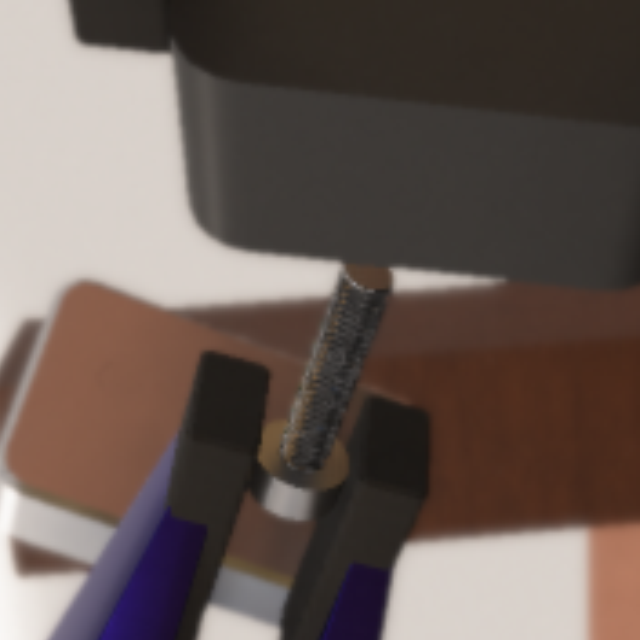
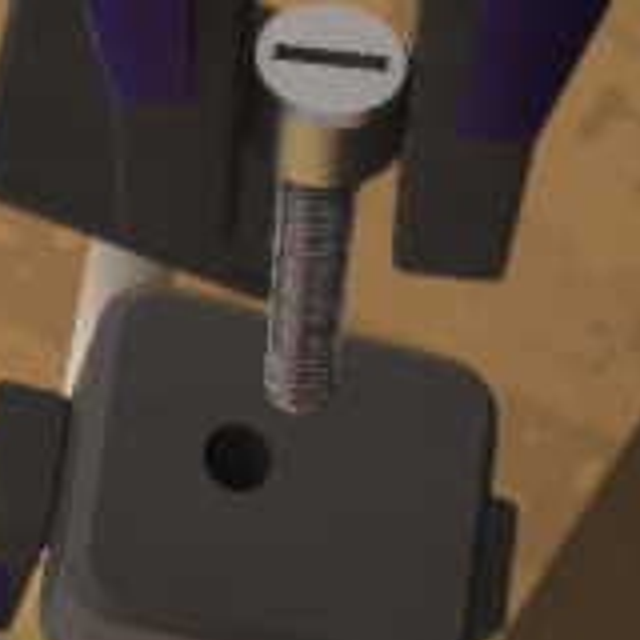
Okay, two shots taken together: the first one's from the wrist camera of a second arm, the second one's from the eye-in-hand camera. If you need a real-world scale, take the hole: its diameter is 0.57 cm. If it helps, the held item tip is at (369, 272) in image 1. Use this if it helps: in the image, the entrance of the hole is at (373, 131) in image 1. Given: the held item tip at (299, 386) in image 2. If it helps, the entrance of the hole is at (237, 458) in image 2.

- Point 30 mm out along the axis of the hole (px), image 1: (361, 363)
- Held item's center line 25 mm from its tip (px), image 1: (295, 474)
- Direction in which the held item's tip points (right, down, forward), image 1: [0.31, -0.59, -0.75]
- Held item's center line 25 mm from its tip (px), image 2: (328, 88)
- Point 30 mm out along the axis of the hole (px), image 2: (348, 294)
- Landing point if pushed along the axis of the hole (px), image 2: (237, 476)
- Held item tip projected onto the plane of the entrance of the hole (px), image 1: (377, 115)

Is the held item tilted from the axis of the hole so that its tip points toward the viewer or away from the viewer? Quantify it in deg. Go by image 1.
Away, 16°

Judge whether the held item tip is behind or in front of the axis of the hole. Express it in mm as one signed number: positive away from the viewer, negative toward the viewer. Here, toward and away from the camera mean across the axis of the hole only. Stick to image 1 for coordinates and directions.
1.5

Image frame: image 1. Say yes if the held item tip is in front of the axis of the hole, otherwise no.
No

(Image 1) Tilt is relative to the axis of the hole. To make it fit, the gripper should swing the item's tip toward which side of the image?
Left

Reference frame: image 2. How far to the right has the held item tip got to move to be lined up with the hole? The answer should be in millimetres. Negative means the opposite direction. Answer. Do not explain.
0.0
